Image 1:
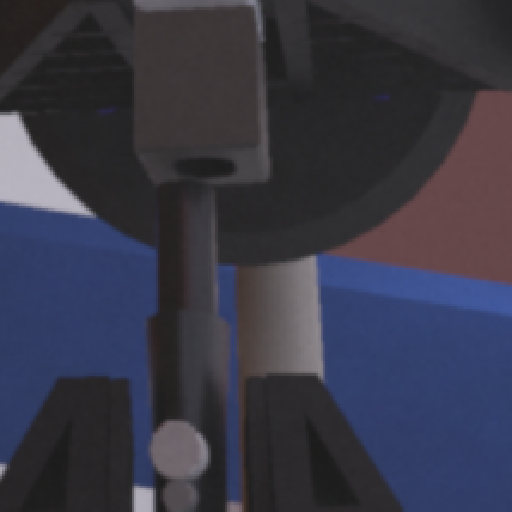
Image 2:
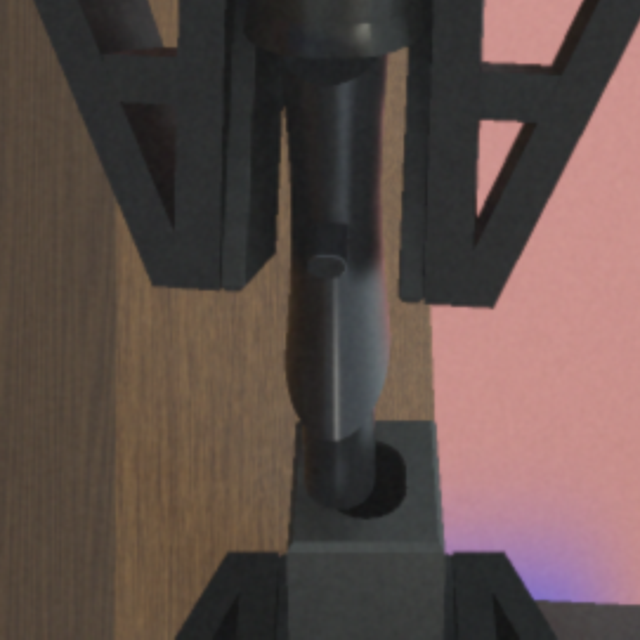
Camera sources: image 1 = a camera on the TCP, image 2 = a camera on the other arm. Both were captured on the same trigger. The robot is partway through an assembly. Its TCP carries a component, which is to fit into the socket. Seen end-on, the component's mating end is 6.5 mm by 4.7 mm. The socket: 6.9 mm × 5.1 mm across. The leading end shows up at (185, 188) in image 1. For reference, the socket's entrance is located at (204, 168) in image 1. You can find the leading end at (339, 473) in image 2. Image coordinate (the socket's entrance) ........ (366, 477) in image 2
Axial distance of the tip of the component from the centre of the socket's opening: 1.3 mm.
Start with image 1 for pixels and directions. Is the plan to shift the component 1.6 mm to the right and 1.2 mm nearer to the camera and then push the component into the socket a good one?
Yes. It's already straight, so go ahead.
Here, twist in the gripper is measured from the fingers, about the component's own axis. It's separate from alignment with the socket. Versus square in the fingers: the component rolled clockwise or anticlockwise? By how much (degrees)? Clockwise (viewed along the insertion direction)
anticlockwise, 5°
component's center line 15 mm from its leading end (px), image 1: (188, 385)
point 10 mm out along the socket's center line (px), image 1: (207, 296)
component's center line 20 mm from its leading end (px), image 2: (336, 215)
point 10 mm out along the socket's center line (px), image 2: (366, 356)
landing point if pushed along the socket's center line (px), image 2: (339, 489)
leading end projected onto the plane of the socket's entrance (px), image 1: (184, 172)
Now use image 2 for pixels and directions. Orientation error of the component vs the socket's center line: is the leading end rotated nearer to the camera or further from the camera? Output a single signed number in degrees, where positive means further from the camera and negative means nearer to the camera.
0
